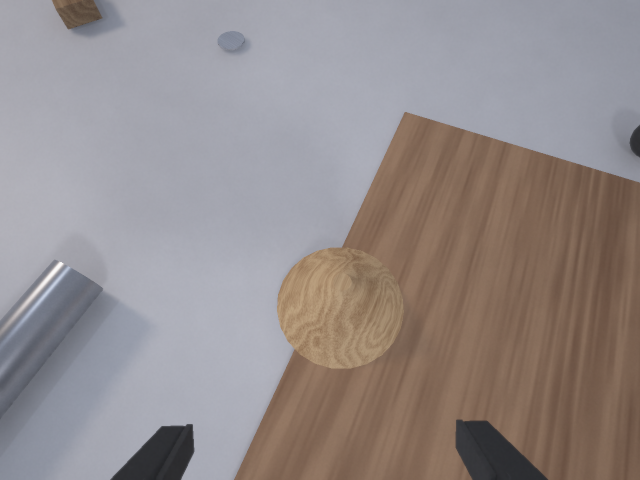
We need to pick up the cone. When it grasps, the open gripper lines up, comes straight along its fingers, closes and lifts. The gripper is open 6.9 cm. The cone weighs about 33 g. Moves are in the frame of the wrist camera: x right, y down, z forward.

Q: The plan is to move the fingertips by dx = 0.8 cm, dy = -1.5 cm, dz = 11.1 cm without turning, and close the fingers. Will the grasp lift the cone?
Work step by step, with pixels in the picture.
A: Open fingertips: (272, 308) and (399, 306)
Their height above the table: 1.4 cm
Way in: clear.
The fingers overlap it by 1.3 cm from their tips.
They meet a corner or a slope.
That's too steep for friction to hold.
Answer: No.

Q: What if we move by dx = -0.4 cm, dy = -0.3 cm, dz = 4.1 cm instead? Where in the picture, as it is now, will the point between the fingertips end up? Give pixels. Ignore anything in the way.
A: (313, 371)
